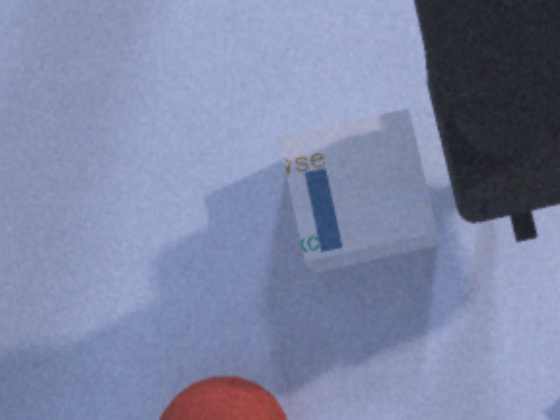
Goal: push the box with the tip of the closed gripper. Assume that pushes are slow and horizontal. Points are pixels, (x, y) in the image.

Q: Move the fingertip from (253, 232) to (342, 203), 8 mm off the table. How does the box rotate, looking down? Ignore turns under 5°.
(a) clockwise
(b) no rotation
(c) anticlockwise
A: b

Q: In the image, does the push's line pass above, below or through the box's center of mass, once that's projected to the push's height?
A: Through it

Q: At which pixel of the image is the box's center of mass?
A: (360, 192)

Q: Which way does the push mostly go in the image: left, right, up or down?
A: right
